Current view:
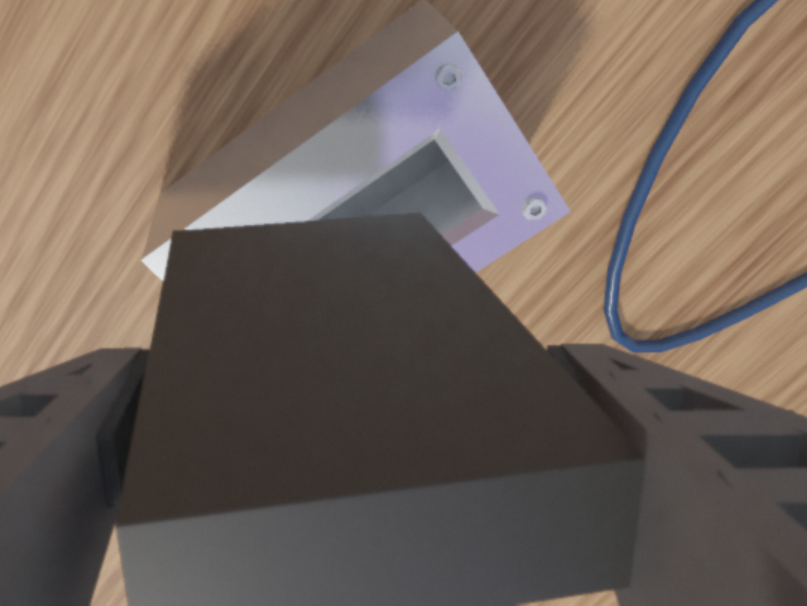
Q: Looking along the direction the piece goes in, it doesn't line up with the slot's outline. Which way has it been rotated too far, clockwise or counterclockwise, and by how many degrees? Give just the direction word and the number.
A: clockwise 35

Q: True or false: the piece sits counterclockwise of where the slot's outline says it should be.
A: False.

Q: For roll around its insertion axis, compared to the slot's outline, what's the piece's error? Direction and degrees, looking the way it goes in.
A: Clockwise 35°

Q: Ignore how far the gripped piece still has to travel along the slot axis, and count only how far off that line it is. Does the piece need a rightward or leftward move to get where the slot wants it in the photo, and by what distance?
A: Rightward, 11.3 mm

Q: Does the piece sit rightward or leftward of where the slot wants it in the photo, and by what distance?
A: Leftward, 11.3 mm

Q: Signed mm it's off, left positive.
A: 11.3 mm

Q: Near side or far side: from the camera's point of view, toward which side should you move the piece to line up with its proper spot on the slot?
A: Far side

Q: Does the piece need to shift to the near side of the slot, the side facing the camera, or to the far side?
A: far

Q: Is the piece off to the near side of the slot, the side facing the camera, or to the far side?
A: near

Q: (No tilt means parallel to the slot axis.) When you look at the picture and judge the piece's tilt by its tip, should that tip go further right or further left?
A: The tip should go further right.

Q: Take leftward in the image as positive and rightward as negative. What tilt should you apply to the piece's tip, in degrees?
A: -5°

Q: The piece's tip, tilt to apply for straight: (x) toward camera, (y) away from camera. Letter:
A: x

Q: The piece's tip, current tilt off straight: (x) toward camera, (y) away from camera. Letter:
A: y
